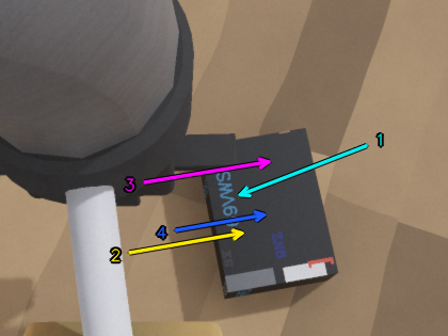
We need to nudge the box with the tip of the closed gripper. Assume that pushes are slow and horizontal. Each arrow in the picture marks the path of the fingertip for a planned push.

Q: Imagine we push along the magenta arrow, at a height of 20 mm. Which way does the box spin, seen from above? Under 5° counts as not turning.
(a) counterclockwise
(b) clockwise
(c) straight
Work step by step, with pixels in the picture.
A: The push goes from [144, 182] to [268, 161].
In the picture, it goes mostly right.
The center of mass is at [264, 214].
The push's line passes above the center of mass.
Pushing right, above the center of mass, turns it clockwise.
Answer: b
